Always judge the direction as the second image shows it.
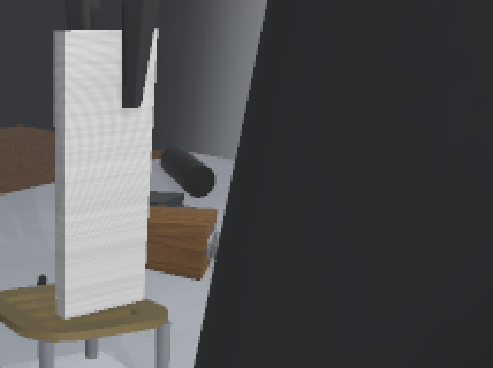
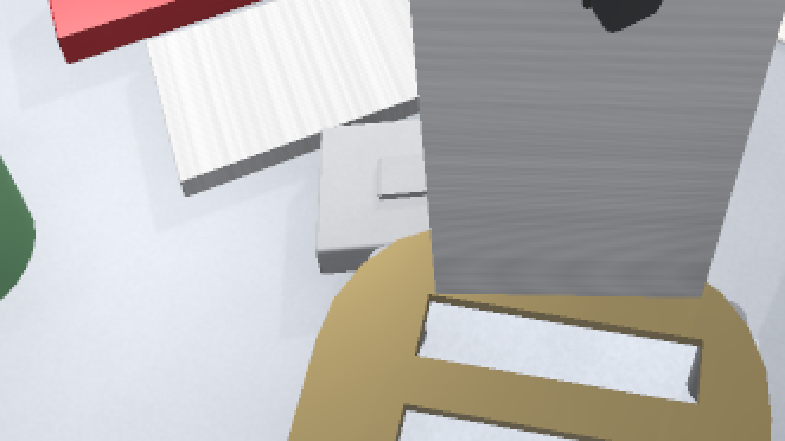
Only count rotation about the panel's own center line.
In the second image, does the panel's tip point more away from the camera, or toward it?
away

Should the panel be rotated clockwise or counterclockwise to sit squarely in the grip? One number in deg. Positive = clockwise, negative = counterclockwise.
-29

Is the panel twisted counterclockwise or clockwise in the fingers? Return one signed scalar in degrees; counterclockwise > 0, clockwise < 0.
-29

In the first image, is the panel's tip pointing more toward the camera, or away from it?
away
